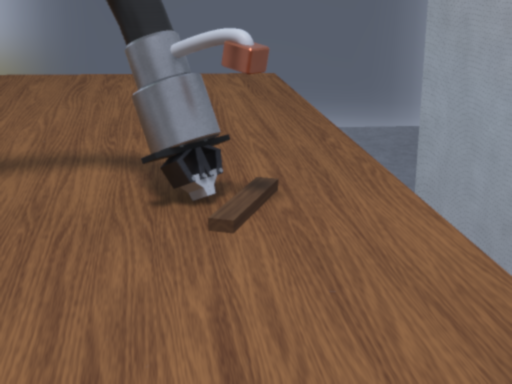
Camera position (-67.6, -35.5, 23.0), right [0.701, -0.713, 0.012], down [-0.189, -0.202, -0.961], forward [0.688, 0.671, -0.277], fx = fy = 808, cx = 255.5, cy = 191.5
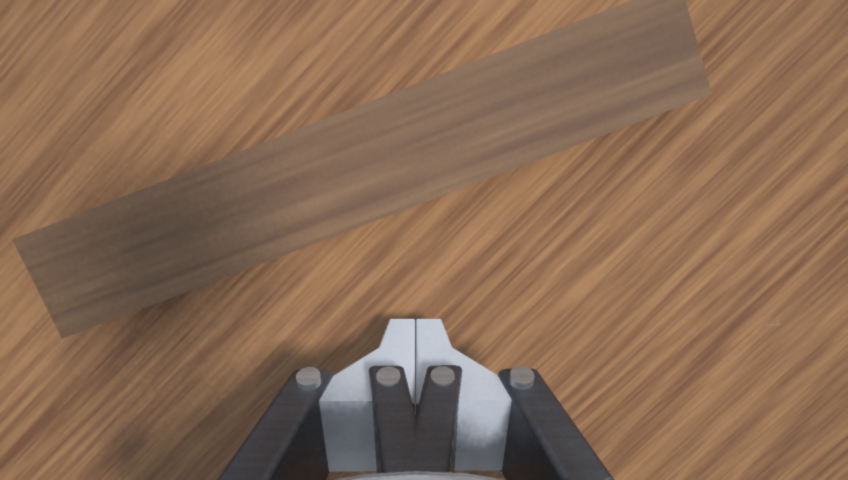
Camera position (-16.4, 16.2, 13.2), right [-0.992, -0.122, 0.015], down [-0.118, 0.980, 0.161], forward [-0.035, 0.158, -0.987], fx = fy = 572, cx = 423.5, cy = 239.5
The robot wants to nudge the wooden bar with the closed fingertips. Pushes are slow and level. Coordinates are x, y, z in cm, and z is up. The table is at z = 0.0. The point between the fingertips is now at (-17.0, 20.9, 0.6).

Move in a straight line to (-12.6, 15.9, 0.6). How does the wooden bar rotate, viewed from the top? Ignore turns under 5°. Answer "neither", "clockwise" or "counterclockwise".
clockwise
